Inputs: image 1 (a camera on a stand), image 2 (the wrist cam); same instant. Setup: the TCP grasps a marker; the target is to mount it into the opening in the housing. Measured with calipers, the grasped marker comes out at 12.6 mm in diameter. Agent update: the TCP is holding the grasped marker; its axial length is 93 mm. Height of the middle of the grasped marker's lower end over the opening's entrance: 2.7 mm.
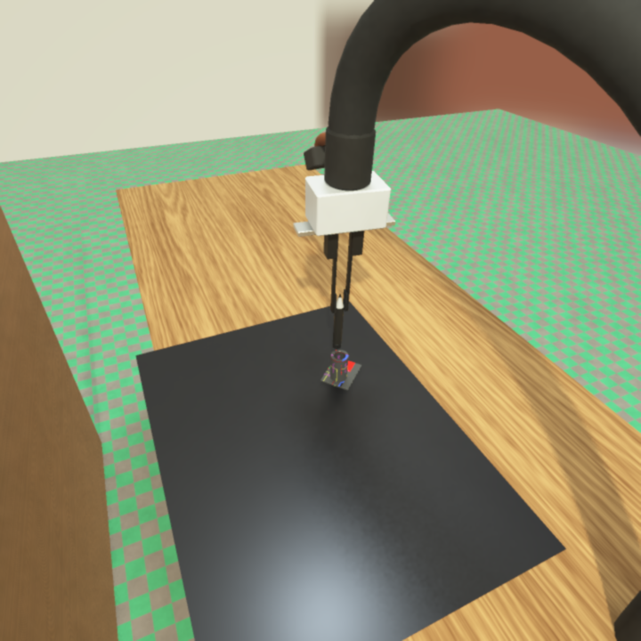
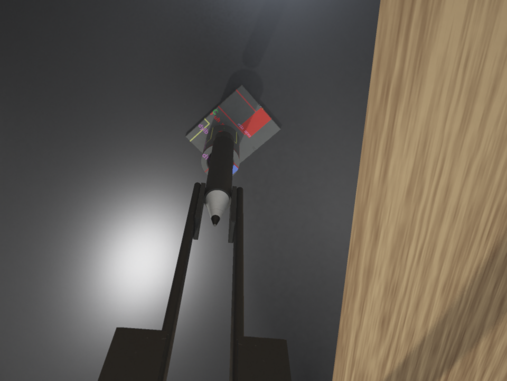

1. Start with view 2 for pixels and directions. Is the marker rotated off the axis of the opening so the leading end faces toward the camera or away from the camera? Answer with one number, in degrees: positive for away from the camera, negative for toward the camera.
-2
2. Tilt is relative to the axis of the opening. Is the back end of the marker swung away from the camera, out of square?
Yes
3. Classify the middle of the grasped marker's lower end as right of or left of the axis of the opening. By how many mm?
right, 0.7 mm
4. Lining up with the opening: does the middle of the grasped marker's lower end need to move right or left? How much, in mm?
left, 0.7 mm
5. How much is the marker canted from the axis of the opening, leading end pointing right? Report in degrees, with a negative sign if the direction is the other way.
0
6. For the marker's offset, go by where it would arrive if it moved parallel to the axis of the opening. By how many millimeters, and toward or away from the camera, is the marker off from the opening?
16.1 mm toward the camera.
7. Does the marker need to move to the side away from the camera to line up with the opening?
Yes
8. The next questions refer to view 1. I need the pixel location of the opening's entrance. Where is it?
[339, 355]
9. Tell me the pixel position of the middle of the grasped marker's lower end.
[336, 346]
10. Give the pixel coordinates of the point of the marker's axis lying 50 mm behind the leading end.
[338, 319]
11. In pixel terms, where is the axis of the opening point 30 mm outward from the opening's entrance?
[340, 338]
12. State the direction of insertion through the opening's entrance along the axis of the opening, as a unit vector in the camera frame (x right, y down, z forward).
[-0.01, 0.80, 0.60]
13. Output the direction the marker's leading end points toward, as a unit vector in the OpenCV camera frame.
[-0.02, 0.77, 0.63]
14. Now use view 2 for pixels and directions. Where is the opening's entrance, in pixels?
[220, 162]
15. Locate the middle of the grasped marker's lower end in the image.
[223, 140]
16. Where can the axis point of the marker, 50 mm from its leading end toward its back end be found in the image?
[219, 177]
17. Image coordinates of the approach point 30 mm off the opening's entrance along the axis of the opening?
[218, 182]
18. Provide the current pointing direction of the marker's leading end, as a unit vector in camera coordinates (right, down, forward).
[-0.03, -0.50, 0.87]
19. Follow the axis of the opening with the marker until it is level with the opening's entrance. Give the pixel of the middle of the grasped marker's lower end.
[224, 138]
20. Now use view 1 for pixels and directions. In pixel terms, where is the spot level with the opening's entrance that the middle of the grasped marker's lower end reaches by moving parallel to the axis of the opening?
[336, 348]
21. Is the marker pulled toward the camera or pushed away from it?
pushed
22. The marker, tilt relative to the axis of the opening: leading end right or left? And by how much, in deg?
left, 1°
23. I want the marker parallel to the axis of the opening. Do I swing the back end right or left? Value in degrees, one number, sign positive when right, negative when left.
-1
